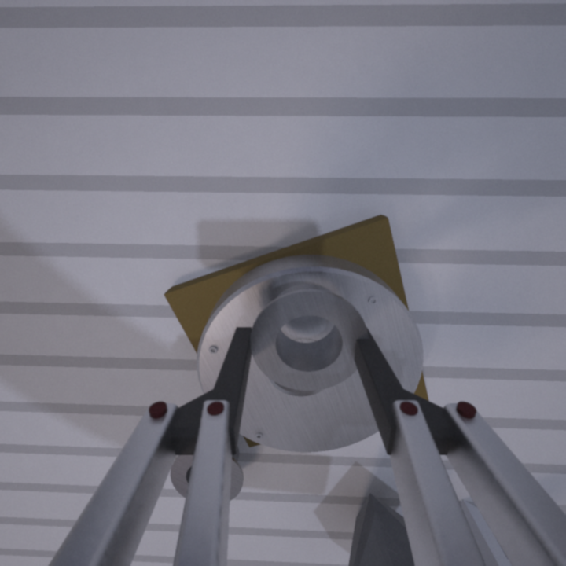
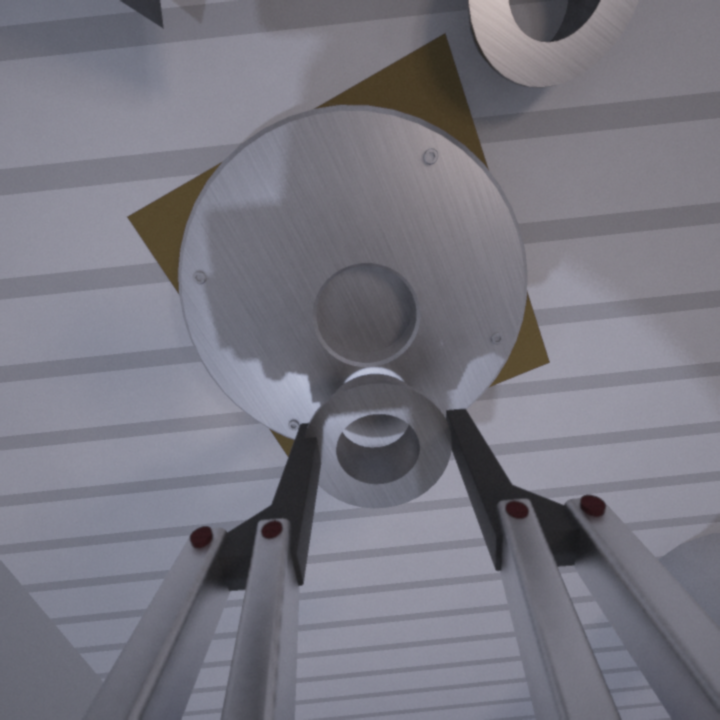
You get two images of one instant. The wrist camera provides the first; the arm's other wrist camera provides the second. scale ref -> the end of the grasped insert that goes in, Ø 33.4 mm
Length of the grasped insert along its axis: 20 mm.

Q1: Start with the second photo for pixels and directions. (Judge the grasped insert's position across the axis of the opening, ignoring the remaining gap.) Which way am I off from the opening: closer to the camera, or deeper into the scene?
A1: Deeper into the scene.
